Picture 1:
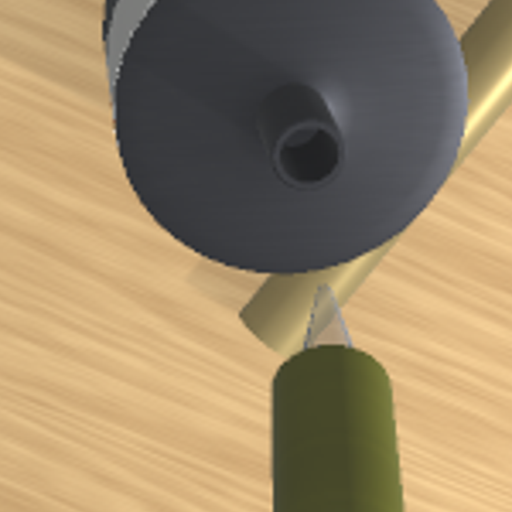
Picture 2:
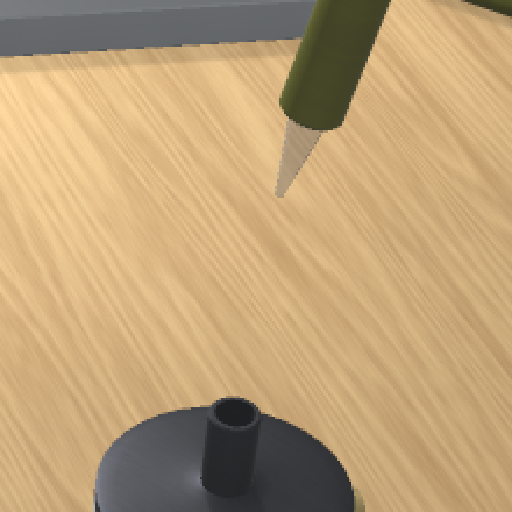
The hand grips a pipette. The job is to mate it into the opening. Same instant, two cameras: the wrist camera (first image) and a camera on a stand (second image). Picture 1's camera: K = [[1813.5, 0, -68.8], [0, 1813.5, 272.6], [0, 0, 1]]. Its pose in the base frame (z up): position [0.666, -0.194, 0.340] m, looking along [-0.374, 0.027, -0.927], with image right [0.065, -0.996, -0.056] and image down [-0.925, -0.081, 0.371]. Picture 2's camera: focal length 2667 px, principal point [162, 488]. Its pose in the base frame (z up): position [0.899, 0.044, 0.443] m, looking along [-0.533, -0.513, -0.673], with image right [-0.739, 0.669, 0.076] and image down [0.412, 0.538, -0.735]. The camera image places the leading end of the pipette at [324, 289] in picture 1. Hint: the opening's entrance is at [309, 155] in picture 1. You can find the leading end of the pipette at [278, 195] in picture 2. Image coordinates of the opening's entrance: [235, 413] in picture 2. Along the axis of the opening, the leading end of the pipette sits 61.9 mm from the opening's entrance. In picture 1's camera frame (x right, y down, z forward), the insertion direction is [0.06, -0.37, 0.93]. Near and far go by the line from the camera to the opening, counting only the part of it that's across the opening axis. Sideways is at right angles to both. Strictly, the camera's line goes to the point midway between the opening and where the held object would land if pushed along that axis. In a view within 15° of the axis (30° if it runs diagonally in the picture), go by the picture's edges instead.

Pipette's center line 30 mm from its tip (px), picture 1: [334, 458]
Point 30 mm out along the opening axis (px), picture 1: [340, 225]
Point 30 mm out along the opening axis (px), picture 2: [249, 300]
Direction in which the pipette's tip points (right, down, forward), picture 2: [-0.30, 0.77, 0.56]
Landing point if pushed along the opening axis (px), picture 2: [247, 437]
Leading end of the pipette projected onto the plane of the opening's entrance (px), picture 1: [263, 130]
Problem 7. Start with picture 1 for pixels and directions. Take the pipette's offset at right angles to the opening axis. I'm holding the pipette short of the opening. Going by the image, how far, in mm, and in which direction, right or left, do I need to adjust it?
4.7 mm, right
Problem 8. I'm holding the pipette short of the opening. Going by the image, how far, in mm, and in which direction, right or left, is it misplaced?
4.7 mm, left
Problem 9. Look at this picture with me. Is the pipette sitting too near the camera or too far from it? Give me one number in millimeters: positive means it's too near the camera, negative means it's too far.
+6.4 mm
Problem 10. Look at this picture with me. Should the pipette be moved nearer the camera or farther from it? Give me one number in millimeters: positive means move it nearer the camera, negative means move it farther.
-6.4 mm
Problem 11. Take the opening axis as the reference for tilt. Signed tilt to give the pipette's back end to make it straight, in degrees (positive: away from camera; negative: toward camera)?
-10°
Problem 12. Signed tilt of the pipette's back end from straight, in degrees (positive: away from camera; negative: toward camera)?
+10°
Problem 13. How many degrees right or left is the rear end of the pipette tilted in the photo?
10° left.
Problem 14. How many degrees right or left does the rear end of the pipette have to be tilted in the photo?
10° right.
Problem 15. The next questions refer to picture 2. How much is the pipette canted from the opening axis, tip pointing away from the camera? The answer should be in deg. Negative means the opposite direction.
-8
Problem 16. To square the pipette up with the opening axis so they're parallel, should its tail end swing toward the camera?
Yes
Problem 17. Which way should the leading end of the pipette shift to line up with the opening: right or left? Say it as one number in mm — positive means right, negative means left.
-3.1
